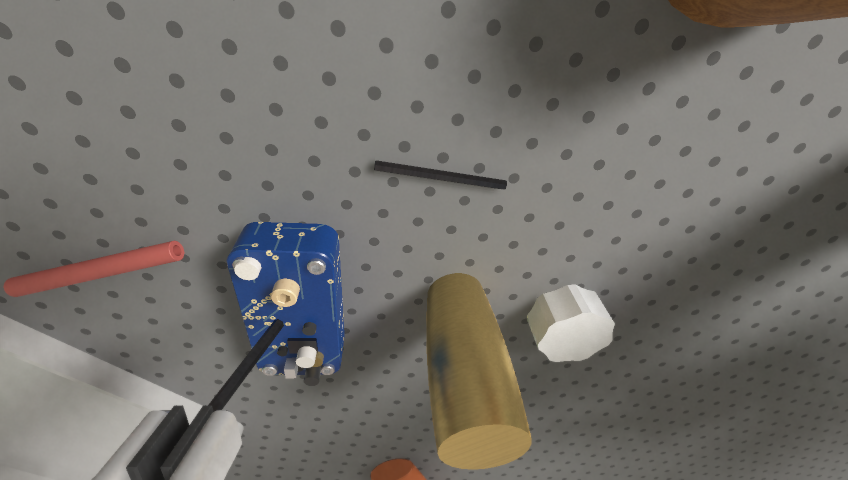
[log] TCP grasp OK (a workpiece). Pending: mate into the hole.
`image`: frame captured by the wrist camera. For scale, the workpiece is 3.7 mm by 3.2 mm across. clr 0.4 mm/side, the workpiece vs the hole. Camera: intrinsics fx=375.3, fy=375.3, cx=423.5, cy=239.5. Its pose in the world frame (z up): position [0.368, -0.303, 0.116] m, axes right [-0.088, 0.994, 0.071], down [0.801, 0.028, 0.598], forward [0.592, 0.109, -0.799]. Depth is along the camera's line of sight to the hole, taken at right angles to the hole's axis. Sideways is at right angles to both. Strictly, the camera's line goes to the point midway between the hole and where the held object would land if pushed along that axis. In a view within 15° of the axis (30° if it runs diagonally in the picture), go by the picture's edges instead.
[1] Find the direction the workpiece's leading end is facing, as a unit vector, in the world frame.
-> [0.03, 0.30, -0.95]
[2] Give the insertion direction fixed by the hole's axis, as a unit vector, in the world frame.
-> [0.00, 0.00, -1.00]
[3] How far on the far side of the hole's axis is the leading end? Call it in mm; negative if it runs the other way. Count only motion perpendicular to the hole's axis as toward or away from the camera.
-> 3.7
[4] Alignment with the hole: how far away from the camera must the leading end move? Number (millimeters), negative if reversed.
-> -3.7
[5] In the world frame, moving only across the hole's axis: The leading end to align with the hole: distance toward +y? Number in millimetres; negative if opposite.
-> 0.2
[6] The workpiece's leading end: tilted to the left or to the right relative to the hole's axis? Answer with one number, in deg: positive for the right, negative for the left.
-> 17
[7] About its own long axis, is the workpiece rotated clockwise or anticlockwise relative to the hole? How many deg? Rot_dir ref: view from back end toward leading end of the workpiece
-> Hard to tell from this view: probably between 21° clockwise and 10° anticlockwise. A closer look or another angle would help.
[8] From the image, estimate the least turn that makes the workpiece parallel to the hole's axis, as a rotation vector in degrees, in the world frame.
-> [-18, 1, 0]
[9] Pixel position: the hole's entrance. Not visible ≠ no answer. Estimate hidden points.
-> [283, 298]
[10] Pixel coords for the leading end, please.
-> [279, 322]
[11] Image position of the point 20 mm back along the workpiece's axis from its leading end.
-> [241, 372]
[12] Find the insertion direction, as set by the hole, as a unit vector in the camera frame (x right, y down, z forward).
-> [-0.07, -0.60, 0.80]
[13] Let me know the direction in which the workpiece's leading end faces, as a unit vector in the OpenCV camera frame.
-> [0.23, -0.54, 0.81]
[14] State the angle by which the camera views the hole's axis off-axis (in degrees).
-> 47
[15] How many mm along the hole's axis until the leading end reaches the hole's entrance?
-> 7.1 mm
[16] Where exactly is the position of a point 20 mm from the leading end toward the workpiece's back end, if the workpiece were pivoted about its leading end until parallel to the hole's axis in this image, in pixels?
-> [263, 376]
